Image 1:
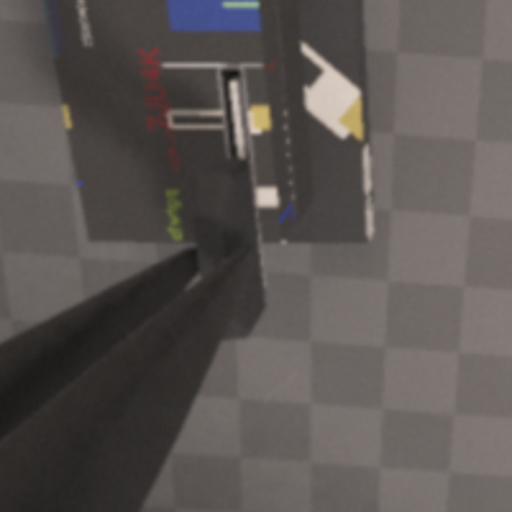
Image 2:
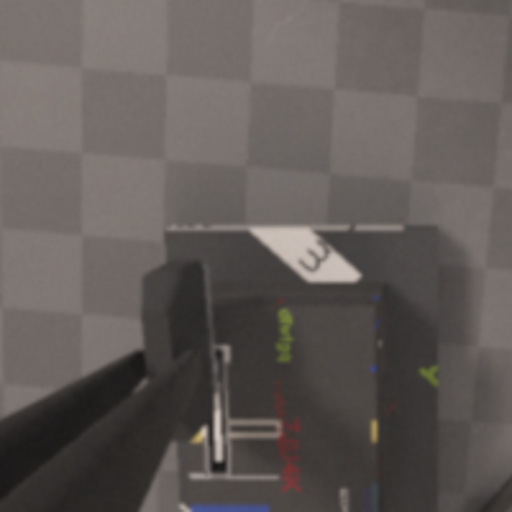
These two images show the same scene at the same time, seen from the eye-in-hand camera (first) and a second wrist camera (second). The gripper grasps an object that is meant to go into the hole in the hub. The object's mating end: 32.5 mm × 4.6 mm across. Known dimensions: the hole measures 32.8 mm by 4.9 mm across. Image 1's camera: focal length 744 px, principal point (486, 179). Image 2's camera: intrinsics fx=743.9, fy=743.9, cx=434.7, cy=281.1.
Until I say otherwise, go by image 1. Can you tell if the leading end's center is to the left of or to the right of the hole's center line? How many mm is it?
Right, 1.2 mm
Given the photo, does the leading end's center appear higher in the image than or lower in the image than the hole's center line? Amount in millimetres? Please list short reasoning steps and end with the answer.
Leading end at (250, 225), hole at (238, 136)
Gap along the axis ≈ 2.0 mm
Pushed straight in, it lands at (252, 222)
Its miss has a component of 86.2 px toward the bottom of the picture
Scale that way ≈ 3.94 px/mm
Offset = 86.2 / 3.94 = 21.9 mm
Answer: Lower, 21.9 mm
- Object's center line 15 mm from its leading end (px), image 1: (231, 248)
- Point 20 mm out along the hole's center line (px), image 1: (207, 162)
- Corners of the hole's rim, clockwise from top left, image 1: (219, 67), (241, 67), (255, 201), (235, 201)
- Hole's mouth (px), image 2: (216, 413)
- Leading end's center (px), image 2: (204, 329)
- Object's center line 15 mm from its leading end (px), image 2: (181, 348)
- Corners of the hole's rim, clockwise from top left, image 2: (202, 349), (222, 349), (228, 474), (209, 474)
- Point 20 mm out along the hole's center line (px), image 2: (189, 443)
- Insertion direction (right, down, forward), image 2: [0.00, -0.17, 0.99]
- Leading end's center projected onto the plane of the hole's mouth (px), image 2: (206, 327)
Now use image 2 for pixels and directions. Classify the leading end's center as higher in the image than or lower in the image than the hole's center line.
Higher
